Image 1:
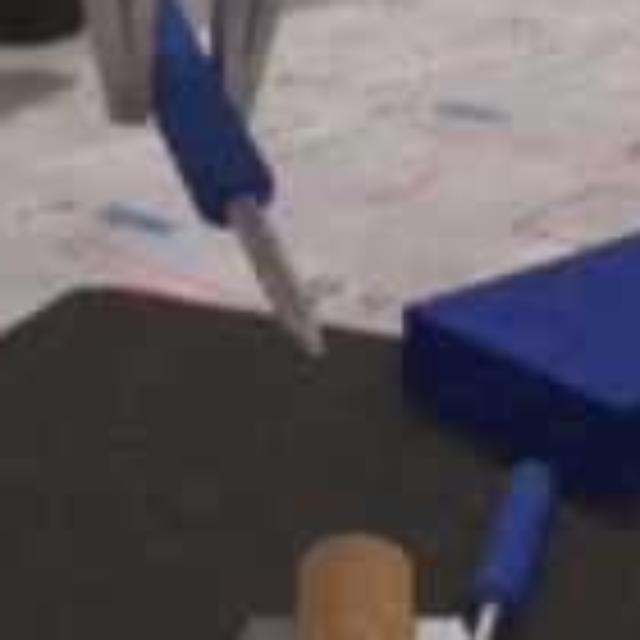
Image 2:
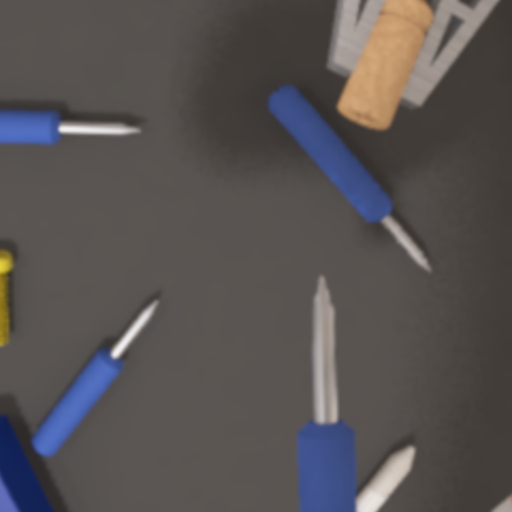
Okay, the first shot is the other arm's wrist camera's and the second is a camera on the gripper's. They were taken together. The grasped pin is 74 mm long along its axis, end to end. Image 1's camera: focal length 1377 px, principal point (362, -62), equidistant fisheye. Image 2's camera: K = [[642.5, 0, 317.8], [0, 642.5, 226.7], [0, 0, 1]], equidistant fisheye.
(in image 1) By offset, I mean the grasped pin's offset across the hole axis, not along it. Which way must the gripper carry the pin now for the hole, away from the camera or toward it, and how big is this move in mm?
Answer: Away from the camera, 1.1 mm.
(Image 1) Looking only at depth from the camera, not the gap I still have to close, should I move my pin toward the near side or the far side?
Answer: Toward the far side.
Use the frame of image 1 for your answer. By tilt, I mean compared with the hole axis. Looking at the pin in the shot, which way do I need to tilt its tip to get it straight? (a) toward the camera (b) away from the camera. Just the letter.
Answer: a
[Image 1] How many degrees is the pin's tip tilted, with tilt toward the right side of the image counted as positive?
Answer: 23°
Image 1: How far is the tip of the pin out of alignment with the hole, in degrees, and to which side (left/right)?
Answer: 23 degrees, right
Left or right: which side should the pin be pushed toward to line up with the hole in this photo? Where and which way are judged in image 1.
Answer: right
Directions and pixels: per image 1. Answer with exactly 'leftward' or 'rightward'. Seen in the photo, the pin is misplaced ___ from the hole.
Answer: leftward
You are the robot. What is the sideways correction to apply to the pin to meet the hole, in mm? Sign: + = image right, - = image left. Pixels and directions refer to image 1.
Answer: +3.8 mm
